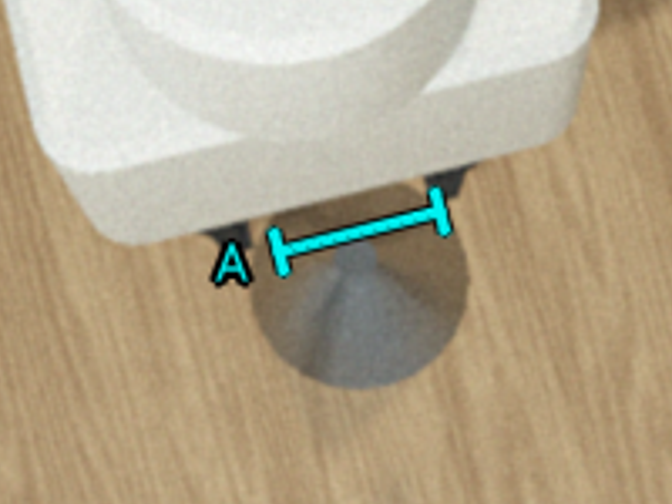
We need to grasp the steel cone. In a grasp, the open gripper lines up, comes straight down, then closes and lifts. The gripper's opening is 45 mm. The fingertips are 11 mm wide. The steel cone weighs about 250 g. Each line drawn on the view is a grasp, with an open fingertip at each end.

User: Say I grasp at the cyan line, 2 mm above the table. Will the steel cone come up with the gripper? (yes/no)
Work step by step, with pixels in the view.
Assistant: Open fingertips: (279, 252) and (439, 211)
Way in: a finger hits the steel cone at (280, 263).
Answer: no
